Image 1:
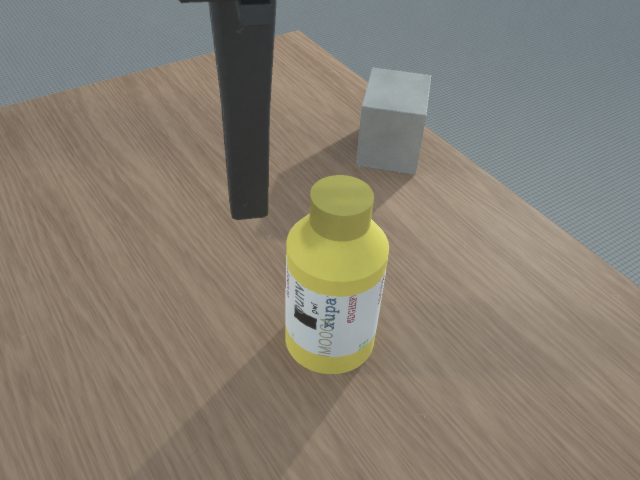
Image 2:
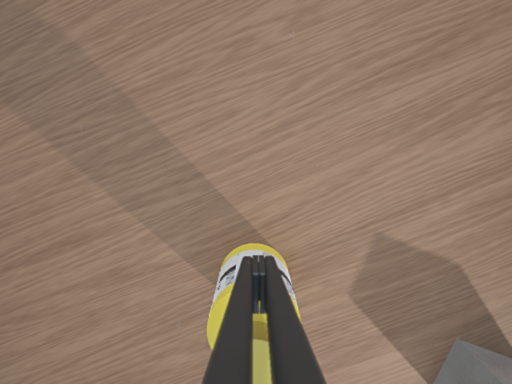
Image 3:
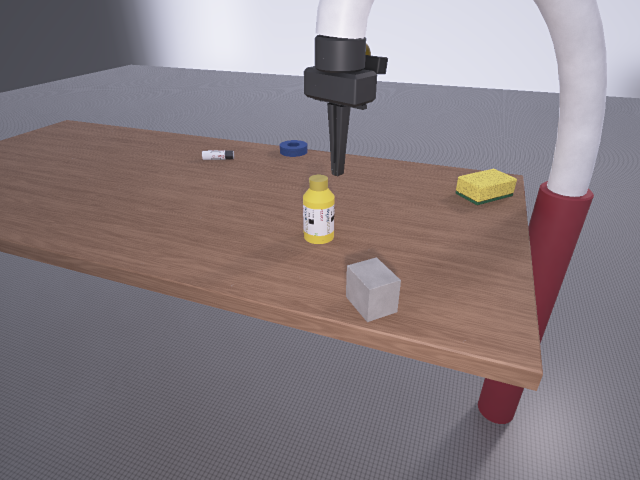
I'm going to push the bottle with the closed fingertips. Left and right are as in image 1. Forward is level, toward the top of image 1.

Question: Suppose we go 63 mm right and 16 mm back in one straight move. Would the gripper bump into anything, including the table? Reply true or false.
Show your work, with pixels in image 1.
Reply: Path of the gripper's tip: [248, 210] to [395, 240]
Height above the table: 94 mm to 94 mm
After 22 mm, a finger hits the bottle at [312, 199].
Answer: true
